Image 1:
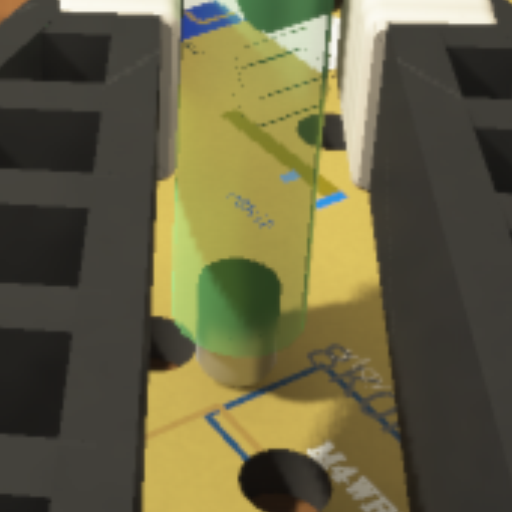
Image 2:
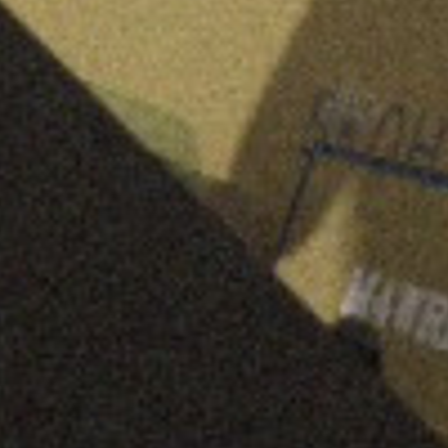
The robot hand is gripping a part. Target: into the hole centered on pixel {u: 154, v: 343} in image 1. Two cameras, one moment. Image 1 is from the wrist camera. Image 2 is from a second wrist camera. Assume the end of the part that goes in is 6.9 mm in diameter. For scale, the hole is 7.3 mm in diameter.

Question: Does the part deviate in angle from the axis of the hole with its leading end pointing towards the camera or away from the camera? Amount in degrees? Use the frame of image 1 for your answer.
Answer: 0 degrees

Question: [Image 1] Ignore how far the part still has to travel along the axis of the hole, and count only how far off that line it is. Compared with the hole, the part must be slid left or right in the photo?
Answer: Left

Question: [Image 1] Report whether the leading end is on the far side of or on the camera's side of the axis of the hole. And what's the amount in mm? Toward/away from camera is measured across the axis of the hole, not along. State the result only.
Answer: Camera's side, 2.1 mm

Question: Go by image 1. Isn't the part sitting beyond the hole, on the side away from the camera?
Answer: No
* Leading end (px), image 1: (234, 361)
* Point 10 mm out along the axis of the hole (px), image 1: (156, 254)
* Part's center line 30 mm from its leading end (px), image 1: (252, 65)
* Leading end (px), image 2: (229, 252)
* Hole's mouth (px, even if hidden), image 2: (161, 311)
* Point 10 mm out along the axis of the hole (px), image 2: (4, 251)
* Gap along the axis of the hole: 0.6 mm
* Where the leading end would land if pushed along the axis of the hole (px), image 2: (239, 255)
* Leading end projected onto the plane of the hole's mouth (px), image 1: (234, 366)
